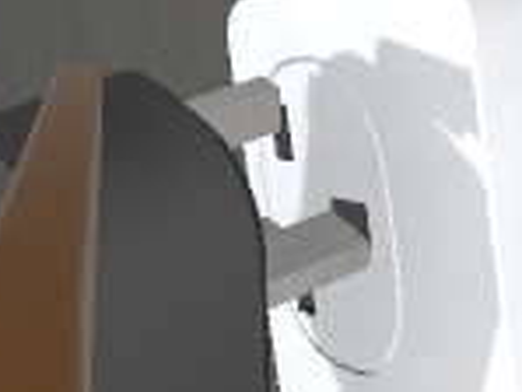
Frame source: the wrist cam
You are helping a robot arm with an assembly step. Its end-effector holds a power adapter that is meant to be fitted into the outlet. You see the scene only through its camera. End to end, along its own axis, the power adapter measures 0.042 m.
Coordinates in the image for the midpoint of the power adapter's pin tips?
[317, 207]
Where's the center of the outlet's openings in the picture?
[323, 216]
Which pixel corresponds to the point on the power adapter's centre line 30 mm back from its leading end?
[106, 292]
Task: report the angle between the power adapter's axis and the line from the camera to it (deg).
62°
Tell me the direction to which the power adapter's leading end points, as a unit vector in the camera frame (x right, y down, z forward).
[0.86, -0.33, 0.39]
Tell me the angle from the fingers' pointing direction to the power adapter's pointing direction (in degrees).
61°
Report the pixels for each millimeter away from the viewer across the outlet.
3.3
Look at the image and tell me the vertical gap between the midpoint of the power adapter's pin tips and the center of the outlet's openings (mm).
3 mm
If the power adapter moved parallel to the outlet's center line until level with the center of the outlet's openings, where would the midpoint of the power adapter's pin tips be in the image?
[337, 203]
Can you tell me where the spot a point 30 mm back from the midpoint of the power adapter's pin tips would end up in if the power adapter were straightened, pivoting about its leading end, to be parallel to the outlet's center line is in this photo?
[92, 257]
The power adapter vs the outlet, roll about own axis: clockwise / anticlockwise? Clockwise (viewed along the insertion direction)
Clockwise
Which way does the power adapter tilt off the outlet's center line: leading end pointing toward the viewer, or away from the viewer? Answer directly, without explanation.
Away
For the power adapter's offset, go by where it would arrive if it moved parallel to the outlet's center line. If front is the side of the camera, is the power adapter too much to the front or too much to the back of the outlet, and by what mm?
Too much to the front, 5 mm.
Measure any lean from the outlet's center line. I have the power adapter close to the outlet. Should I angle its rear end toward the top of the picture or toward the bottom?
Top
